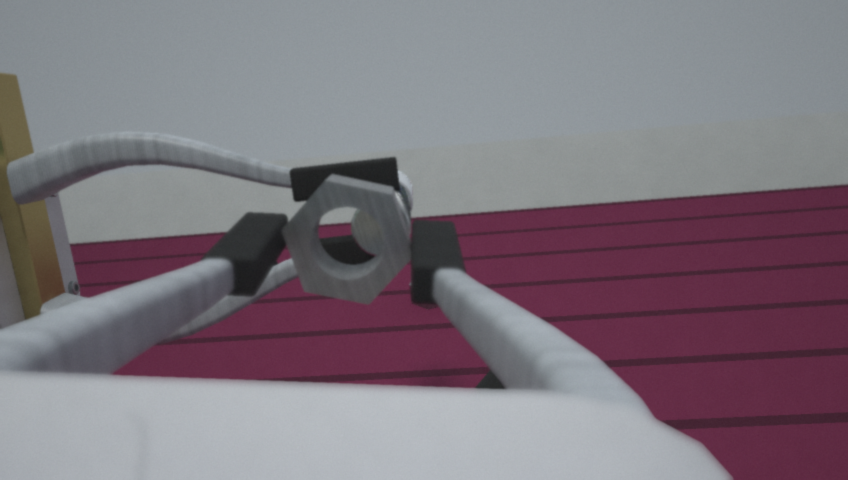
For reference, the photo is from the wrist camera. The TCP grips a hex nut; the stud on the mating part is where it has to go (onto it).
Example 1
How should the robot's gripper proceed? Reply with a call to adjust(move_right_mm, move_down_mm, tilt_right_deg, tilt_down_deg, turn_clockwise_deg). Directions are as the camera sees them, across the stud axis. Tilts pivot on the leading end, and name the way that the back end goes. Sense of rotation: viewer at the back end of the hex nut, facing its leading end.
adjust(6.4, 1.2, 0, -1, 0)

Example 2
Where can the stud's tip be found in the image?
[380, 228]

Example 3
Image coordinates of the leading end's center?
[352, 232]

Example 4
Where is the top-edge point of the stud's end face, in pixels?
[380, 200]

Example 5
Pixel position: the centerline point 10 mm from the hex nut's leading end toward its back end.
[348, 240]

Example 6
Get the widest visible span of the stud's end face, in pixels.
55

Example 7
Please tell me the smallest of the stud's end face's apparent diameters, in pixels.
54

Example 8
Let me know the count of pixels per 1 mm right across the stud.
3.8

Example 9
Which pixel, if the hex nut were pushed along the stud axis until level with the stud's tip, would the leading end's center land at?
[356, 223]

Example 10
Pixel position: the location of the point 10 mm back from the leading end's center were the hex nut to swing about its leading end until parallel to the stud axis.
[348, 239]
